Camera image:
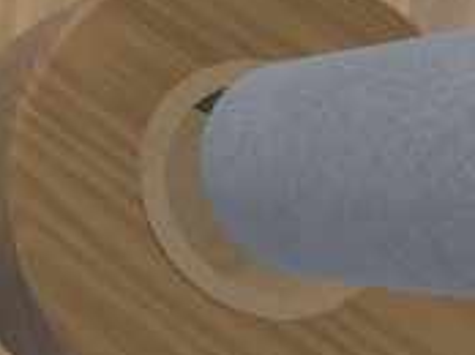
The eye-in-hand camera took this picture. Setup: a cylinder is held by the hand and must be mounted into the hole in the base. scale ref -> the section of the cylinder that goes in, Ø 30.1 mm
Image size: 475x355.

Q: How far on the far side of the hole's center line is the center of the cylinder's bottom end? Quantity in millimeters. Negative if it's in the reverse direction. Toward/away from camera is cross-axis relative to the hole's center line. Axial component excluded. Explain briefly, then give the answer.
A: Tip at [306, 168], hole at [267, 186]
Gap along the axis ≈ 12.5 mm
Pushed straight in, it lands at [267, 173]
Its miss has a component of 2.4 px to the far side
Scale that way ≈ 6.59 px/mm
Offset = 2.4 / 6.59 = 0.4 mm
Answer: +0.4
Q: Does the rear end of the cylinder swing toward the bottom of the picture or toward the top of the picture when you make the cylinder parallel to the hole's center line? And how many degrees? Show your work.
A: Tip at [306, 168]
30 mm back along its center line: [422, 165]
If it were straight, that would be at [421, 154]
The difference has a component of 11.2 px toward the bottom of the picture
At about 8.59 px/mm, that's 11.2 / 8.59 = 1.3 mm
Its rear end leans asin(1.3 / 30) = 2° that way, so its tip points toward the top of the picture
Answer: Up, 2°
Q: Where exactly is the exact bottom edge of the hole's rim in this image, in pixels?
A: [292, 292]
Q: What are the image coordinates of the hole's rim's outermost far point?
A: [367, 174]
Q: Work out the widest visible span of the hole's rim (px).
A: 221 px
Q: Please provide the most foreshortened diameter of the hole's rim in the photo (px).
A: 193 px
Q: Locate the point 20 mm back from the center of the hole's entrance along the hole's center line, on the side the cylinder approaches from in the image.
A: [332, 179]
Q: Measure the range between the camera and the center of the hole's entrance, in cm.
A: 25.1 cm
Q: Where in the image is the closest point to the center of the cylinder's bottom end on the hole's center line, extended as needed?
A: [306, 181]
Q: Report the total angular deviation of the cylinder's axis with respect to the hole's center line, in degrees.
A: 3°
